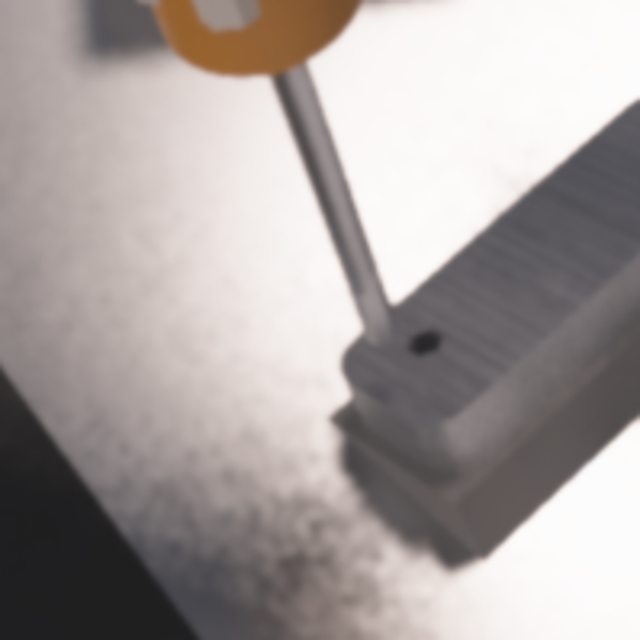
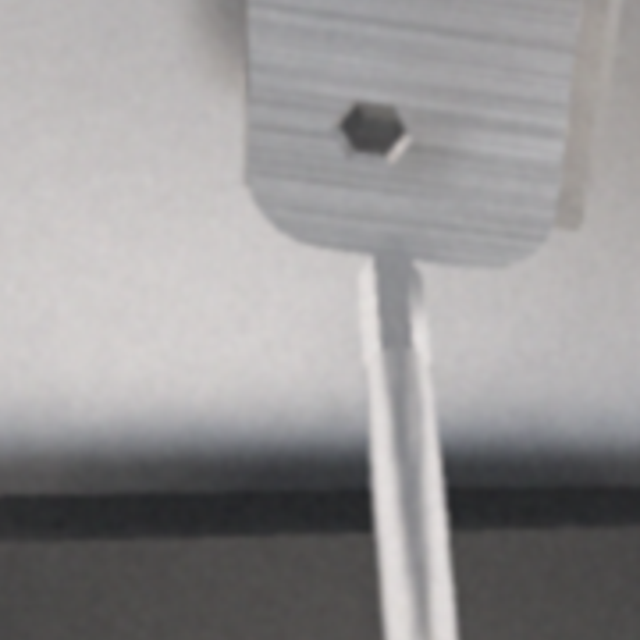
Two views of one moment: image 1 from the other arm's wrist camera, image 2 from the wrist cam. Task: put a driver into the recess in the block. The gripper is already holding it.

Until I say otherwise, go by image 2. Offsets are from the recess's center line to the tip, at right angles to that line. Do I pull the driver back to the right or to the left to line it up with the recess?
left
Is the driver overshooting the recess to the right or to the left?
right
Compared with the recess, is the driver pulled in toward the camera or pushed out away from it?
Pushed out
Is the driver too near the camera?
No
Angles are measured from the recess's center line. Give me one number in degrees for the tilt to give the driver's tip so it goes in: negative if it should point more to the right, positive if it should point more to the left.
-11°
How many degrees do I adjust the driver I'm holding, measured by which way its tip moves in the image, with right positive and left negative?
11°
